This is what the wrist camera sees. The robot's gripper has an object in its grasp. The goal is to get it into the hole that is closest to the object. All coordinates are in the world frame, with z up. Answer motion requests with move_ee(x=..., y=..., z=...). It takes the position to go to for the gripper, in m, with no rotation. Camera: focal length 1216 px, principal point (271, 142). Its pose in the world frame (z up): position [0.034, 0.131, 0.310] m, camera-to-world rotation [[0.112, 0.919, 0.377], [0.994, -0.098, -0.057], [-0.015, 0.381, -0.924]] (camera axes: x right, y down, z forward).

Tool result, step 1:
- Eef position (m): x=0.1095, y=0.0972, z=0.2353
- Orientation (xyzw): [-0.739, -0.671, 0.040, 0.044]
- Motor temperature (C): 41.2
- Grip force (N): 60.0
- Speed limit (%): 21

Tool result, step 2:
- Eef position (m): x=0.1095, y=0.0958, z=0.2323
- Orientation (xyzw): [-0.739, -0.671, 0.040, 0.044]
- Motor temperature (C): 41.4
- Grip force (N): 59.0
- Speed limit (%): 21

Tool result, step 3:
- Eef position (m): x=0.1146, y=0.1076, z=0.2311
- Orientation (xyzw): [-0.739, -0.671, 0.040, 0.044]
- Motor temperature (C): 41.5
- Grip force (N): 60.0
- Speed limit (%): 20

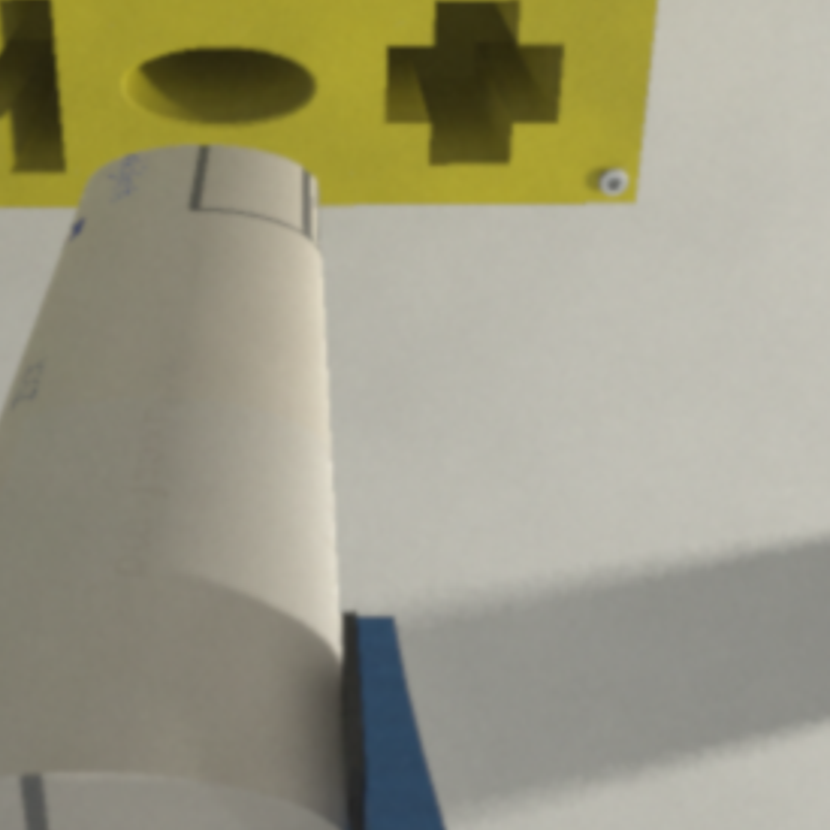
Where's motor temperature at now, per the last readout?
41.5 C
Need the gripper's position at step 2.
x=0.1095, y=0.0958, z=0.2323
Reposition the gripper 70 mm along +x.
move_ee(x=0.1846, y=0.1076, z=0.2311)
